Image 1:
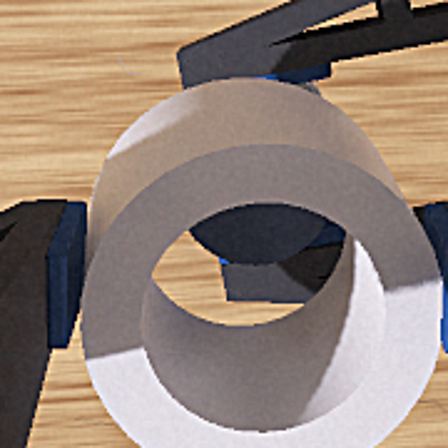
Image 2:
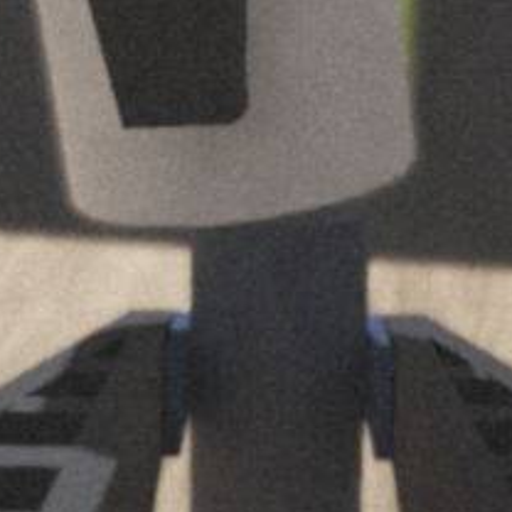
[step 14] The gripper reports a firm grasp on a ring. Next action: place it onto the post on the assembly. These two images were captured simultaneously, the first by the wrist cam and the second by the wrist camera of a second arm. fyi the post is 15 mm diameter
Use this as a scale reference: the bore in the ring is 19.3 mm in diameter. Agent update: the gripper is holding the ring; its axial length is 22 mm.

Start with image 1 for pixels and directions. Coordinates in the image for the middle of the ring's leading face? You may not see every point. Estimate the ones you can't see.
(243, 227)

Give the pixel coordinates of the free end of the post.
(254, 187)

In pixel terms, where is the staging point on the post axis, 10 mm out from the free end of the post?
(254, 207)

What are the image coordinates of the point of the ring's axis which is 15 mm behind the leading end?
(256, 288)

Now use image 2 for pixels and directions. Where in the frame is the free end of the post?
(280, 205)

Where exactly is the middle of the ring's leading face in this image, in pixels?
(243, 173)

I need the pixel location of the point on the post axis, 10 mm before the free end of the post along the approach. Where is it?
(283, 86)

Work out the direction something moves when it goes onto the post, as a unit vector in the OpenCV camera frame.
[-0.01, 0.98, 0.19]

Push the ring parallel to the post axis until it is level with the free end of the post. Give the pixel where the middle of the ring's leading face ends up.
(243, 200)

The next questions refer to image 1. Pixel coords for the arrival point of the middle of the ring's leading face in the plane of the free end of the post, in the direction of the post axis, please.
(243, 222)

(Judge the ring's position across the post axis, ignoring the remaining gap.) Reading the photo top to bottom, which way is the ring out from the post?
Toward the bottom

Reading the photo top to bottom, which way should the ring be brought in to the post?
Toward the top

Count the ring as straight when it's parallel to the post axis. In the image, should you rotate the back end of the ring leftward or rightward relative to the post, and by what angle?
Leftward, 5°

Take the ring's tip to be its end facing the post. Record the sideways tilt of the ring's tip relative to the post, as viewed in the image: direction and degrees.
Left, 5°

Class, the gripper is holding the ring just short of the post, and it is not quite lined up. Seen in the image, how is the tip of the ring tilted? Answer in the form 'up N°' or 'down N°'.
up 8°

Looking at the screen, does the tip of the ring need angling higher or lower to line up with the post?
Lower

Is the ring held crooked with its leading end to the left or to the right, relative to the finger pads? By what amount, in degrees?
5° left

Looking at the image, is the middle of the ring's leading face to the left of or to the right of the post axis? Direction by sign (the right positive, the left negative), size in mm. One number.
-1
